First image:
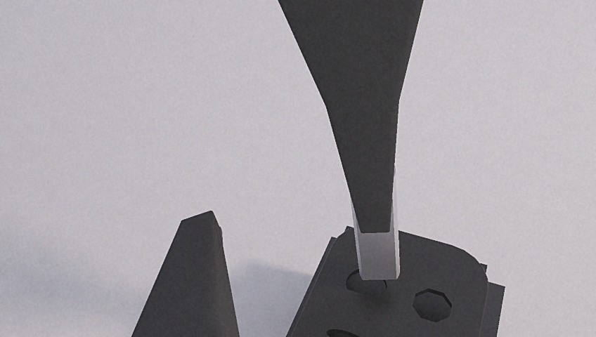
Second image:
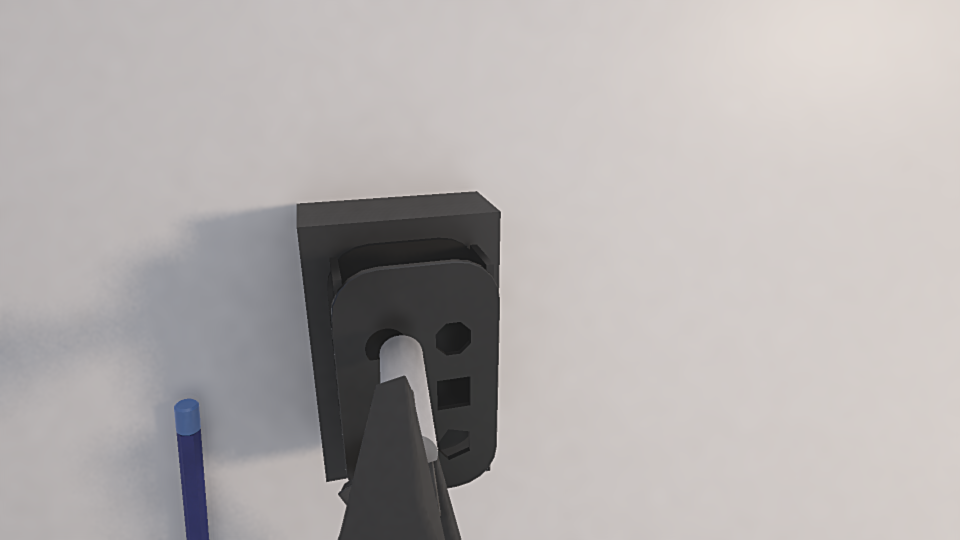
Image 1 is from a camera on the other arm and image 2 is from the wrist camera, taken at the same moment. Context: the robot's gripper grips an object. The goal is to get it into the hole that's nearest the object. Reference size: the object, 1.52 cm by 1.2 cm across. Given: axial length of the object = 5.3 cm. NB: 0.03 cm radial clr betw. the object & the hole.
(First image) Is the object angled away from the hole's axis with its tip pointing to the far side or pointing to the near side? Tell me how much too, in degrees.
1° to the far side
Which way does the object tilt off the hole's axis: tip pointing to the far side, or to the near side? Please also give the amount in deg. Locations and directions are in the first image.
1° to the far side
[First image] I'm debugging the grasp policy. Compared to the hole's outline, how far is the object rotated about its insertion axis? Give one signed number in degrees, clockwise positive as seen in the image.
-17°
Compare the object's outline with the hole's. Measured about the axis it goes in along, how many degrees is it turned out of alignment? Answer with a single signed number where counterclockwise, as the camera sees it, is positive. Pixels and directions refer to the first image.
+17 degrees
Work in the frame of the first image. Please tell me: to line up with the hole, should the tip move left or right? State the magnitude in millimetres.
4.4 mm left
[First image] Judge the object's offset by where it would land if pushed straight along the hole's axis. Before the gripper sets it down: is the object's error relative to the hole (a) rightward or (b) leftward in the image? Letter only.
a
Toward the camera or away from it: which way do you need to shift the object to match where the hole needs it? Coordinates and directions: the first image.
Toward
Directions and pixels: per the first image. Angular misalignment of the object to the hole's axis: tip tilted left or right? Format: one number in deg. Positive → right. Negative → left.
7
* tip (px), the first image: (379, 270)
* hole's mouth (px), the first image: (366, 284)
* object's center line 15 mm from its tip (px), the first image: (377, 245)
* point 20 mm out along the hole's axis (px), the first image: (369, 252)
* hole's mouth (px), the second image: (386, 347)
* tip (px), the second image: (401, 353)
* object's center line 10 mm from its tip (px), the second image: (402, 369)
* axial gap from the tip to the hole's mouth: 9.2 mm
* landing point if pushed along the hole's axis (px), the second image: (397, 341)
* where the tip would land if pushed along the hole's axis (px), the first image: (377, 284)
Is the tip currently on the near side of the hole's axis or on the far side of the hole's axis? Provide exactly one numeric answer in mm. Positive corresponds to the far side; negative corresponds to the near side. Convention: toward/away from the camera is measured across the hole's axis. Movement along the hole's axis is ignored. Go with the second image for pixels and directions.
-0.9
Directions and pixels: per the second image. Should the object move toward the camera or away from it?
away
